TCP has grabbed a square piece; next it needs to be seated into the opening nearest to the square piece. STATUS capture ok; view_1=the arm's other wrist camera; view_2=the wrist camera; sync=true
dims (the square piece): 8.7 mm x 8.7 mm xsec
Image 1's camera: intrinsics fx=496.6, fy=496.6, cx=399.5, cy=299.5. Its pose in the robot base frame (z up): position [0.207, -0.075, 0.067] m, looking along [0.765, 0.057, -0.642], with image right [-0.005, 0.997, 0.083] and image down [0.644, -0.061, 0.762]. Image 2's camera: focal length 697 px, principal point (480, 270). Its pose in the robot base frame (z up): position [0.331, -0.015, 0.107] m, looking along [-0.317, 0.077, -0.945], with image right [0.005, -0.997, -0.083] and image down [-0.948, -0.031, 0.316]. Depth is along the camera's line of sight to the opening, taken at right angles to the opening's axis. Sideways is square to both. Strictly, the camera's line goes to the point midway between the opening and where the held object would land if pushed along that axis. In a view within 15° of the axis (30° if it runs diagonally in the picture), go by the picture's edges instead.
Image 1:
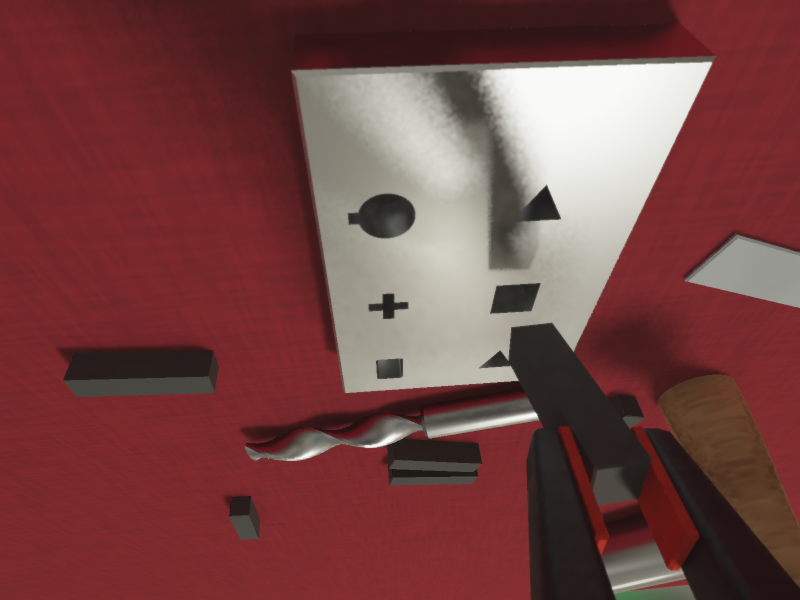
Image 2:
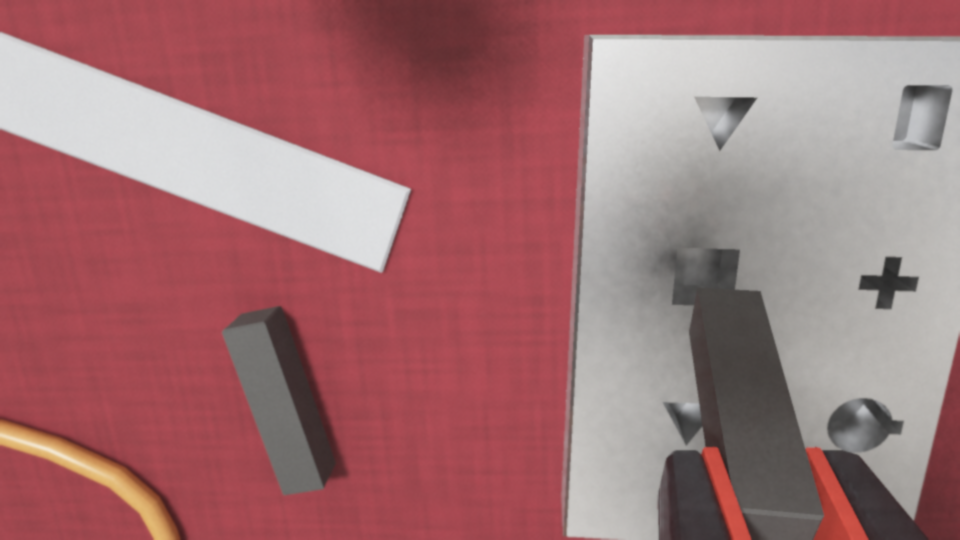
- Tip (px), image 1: (529, 341)
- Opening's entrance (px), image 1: (514, 298)
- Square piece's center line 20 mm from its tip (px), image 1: (569, 406)
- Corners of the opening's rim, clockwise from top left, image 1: (496, 285), (540, 282), (531, 311), (489, 313)
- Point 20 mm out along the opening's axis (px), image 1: (537, 374)
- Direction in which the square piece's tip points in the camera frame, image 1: [-0.14, -0.50, 0.85]
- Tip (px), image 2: (723, 310)
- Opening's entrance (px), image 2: (705, 277)
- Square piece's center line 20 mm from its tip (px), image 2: (745, 415)
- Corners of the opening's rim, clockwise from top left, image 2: (677, 247), (740, 249), (732, 306), (671, 304)
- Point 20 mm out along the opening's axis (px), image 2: (737, 325)
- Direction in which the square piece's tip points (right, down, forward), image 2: [0.14, -0.61, 0.78]
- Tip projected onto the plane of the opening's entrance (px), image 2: (704, 282)
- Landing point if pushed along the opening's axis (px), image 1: (515, 296)
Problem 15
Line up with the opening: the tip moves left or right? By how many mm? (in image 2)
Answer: 0.0 mm
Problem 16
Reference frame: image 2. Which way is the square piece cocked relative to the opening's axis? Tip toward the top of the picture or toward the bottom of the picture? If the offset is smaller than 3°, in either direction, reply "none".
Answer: Up
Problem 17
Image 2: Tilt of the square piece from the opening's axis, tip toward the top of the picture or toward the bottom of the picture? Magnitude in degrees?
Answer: Up, 19°
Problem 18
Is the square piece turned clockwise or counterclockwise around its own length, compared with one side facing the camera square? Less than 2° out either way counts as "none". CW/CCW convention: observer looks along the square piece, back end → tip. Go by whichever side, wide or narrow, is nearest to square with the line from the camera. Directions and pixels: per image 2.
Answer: Clockwise
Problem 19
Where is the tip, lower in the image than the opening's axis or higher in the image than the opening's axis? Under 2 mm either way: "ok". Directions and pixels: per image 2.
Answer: ok
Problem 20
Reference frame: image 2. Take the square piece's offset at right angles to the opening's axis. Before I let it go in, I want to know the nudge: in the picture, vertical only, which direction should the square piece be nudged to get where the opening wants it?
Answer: Up
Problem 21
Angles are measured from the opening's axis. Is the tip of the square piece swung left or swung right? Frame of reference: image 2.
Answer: It's swung right.
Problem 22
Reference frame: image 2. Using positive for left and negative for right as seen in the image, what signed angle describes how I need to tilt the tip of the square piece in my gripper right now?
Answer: 3°
